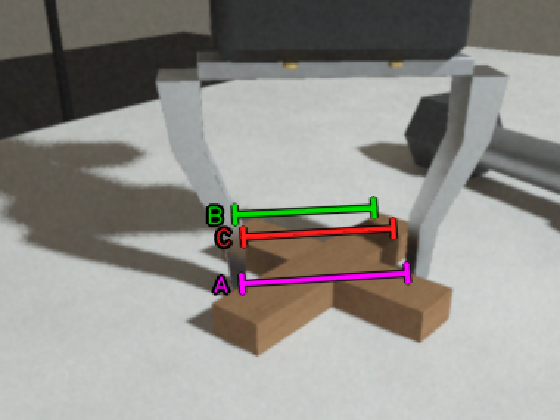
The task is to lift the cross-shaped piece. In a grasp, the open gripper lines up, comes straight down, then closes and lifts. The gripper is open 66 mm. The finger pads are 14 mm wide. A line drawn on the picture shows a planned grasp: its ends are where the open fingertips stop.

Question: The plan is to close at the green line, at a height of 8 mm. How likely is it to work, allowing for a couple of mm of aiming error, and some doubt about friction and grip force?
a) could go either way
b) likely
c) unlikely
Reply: c
